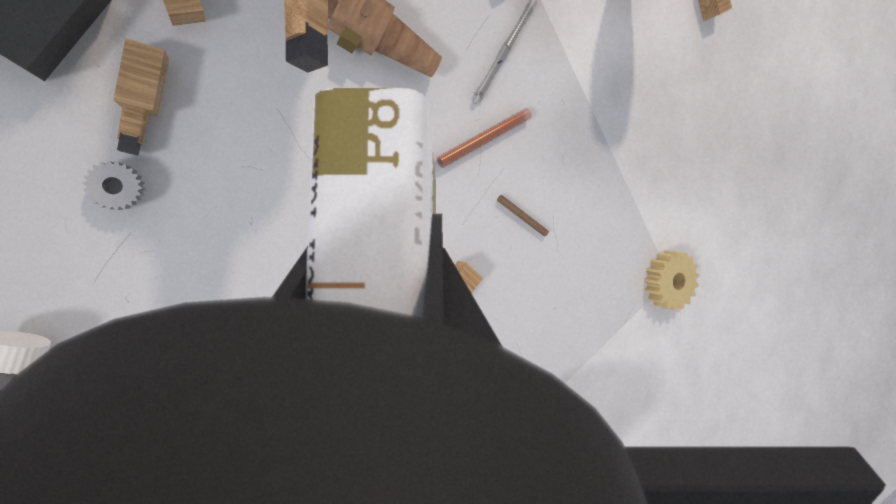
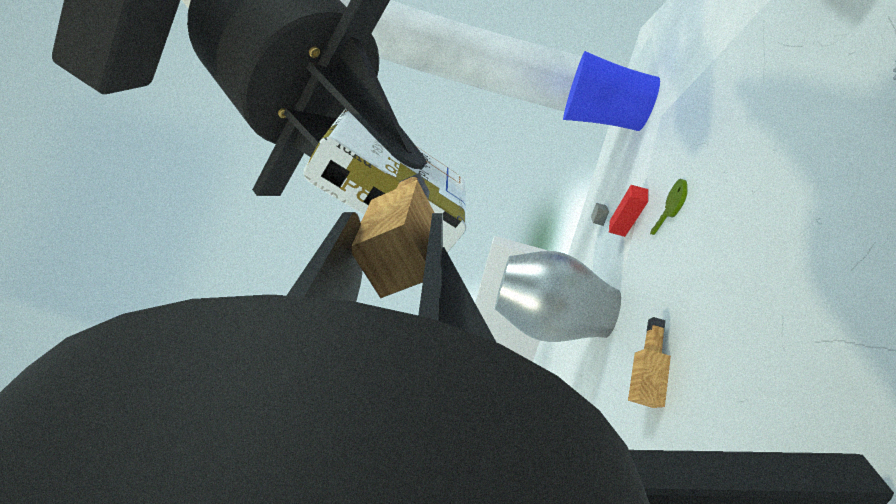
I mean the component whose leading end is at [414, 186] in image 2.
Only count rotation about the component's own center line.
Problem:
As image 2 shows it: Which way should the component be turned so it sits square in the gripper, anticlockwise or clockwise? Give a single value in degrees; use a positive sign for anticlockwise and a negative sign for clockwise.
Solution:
-25
